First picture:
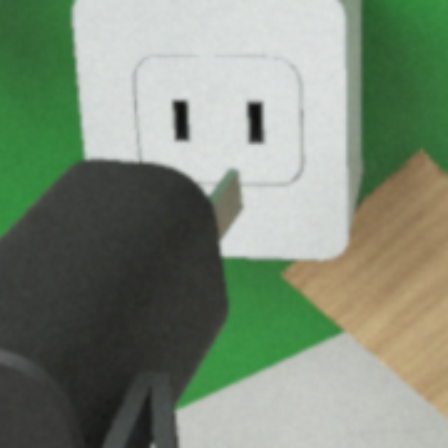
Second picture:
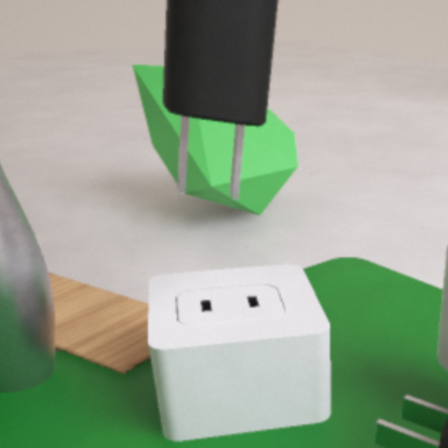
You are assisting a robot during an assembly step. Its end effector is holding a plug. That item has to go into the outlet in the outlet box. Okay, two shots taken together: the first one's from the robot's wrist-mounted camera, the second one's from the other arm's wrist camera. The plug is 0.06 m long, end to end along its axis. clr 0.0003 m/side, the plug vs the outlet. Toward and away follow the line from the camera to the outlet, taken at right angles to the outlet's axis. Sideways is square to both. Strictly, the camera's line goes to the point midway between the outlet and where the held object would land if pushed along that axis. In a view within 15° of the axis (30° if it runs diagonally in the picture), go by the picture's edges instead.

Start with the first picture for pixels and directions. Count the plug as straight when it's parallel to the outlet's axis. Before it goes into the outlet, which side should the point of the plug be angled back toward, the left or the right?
It should be angled back toward the left.
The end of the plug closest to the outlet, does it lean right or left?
It leans right.
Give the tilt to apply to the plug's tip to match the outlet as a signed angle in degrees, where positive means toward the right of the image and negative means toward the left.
-6.2°
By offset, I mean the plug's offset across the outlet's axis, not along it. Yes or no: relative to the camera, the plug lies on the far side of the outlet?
No
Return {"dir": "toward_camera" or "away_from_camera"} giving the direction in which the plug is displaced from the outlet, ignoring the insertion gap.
{"dir": "toward_camera"}
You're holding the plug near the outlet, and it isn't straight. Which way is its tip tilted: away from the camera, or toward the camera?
toward
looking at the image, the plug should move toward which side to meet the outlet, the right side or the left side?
the left side
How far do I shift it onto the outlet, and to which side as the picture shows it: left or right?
1.4 mm to the left
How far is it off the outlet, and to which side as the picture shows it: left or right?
1.4 mm to the right
